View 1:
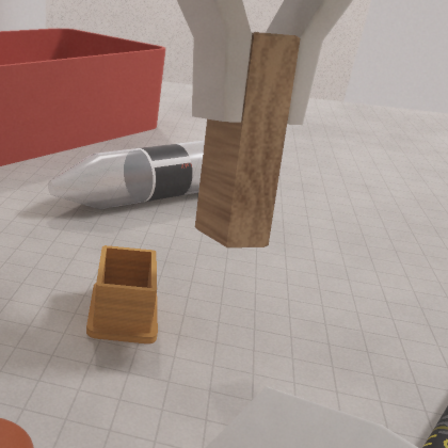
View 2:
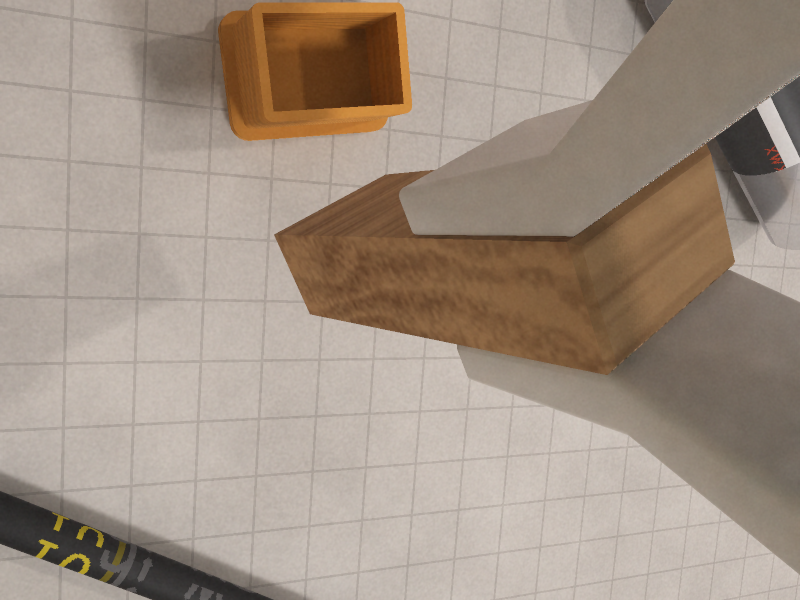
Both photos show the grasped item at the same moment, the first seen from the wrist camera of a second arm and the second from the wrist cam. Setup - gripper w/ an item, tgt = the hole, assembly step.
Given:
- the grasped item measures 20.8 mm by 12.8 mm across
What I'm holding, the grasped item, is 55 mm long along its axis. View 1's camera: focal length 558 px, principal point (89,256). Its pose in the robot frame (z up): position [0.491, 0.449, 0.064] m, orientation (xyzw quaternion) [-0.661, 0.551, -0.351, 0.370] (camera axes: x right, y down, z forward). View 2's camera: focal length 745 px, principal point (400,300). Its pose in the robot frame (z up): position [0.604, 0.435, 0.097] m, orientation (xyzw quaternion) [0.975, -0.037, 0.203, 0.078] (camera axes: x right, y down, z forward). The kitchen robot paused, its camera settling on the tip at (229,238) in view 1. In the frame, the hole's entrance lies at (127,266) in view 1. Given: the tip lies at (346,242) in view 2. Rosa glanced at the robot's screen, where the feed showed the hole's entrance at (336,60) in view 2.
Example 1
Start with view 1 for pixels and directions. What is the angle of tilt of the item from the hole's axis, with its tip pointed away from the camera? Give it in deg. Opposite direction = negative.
-12

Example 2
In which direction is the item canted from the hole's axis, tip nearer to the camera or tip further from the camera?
nearer

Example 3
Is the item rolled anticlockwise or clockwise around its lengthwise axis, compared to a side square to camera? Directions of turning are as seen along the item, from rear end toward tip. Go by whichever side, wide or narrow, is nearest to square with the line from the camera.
anticlockwise

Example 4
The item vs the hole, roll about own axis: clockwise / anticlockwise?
anticlockwise

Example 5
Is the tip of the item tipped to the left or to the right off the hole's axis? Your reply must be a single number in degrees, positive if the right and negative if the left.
+2

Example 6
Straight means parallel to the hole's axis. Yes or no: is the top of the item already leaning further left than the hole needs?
yes

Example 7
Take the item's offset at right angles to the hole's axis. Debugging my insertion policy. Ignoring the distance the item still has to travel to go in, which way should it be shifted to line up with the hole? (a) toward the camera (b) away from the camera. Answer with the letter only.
b

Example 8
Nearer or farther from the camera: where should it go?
farther
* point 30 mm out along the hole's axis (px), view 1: (136,178)
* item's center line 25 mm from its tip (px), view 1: (240,151)
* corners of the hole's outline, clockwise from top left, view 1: (106,247), (151,252), (151,288), (101,283)
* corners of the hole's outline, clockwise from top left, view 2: (262,13), (396,12), (403,104), (273,111)
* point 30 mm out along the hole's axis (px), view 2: (411,25)
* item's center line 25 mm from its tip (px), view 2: (452,246)
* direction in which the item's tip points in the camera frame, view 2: [-0.58, -0.08, 0.81]
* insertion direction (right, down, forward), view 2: [-0.40, -0.14, 0.91]
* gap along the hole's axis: 16.9 mm
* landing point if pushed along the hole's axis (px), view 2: (312,235)
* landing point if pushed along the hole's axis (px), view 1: (219,287)

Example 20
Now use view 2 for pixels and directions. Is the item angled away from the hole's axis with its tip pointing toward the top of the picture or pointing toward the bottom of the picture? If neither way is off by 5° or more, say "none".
none
